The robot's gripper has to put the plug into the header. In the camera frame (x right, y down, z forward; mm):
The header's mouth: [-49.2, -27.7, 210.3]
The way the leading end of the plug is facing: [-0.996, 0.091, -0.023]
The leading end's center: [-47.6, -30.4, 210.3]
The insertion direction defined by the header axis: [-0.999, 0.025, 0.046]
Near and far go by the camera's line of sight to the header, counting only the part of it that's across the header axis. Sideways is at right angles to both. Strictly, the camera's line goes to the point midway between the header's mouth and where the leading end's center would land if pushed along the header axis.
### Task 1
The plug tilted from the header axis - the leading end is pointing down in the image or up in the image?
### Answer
Down
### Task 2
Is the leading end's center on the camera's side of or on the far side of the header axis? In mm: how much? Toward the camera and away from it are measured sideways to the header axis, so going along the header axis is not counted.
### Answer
0.5 mm to the far side
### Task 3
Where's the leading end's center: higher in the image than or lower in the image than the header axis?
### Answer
Higher
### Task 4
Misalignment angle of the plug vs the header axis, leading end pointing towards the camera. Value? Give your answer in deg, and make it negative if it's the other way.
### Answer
4
